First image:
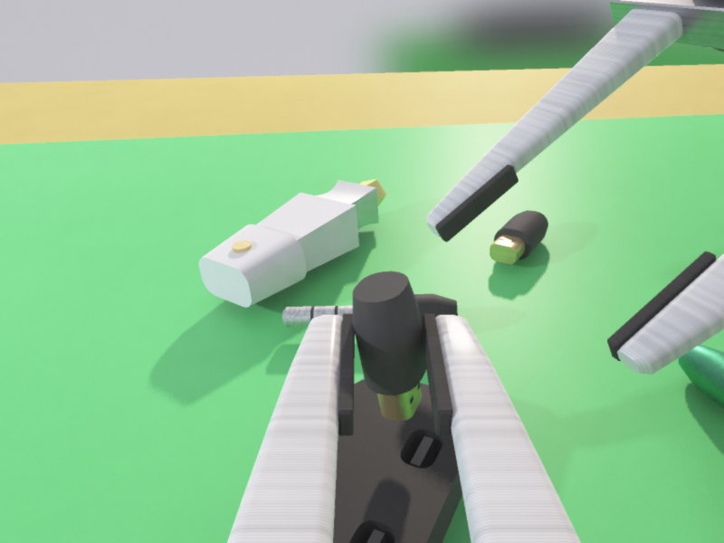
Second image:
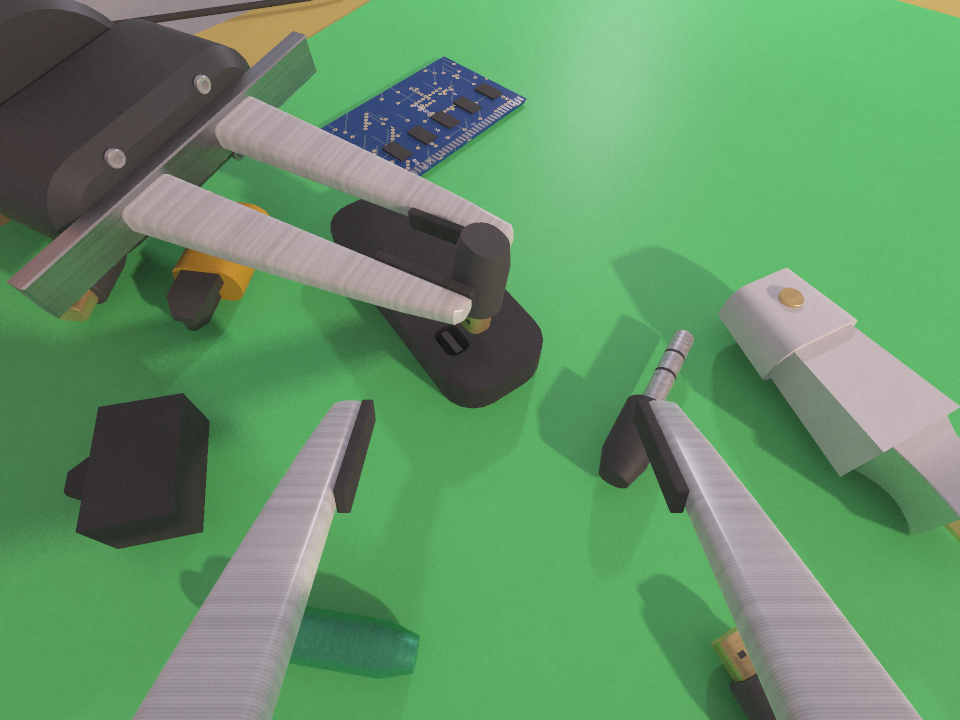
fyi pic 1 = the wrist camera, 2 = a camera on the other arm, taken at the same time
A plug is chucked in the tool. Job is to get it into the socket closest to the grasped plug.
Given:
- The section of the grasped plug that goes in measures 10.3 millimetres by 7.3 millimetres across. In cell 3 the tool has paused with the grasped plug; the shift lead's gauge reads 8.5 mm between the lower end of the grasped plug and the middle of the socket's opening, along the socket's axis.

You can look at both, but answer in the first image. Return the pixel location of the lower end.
[401, 404]

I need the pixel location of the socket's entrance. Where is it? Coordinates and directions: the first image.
[422, 448]

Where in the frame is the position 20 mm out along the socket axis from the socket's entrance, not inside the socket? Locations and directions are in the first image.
[419, 376]

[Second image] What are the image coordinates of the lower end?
[471, 319]

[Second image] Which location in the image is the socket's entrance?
[451, 340]

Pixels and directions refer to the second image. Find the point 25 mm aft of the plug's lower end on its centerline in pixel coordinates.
[483, 253]

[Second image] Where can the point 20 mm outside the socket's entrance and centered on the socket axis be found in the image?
[449, 296]

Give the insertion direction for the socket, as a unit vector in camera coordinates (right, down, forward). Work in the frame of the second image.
[-0.02, 0.53, 0.85]

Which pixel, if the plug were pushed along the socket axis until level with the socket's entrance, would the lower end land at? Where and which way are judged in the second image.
[471, 336]

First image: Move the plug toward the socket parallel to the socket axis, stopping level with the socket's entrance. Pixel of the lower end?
[403, 433]

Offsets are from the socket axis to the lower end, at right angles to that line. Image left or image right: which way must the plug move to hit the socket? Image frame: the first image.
Image right

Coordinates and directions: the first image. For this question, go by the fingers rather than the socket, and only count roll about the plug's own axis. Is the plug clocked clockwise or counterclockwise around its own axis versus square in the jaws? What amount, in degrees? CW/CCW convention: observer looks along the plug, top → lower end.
clockwise, 24 degrees

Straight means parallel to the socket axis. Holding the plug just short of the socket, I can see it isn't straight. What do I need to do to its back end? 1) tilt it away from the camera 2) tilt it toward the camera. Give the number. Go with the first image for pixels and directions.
2

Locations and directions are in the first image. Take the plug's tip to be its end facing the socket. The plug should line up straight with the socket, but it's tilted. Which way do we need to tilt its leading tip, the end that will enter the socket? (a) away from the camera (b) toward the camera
a

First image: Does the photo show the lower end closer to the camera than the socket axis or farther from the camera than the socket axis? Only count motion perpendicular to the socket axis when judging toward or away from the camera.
farther

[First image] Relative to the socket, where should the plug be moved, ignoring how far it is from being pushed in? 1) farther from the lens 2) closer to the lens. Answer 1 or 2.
2

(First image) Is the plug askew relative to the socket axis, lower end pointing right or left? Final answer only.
right

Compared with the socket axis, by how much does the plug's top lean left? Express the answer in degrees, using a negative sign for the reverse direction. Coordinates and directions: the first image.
6

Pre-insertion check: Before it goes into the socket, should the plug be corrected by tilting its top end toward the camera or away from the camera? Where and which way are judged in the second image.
Its top end should be tilted 3° toward the camera.
